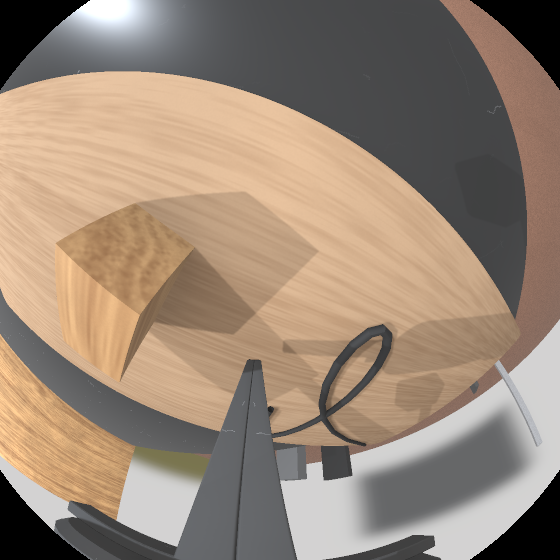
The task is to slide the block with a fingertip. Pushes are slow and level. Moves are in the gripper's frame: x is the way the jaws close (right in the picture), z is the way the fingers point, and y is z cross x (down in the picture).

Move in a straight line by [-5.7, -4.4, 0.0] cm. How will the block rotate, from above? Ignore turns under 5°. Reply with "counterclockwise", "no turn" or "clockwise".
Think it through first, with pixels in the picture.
The push goes from [254, 364] to [128, 289].
In the picture, it goes mostly left.
The center of mass is at [118, 297]. Projected to the push's height, it's at [126, 287].
The push's line passes through the center of mass.
Pushing left, through the center of mass, slides it with almost no turn.
Answer: no turn
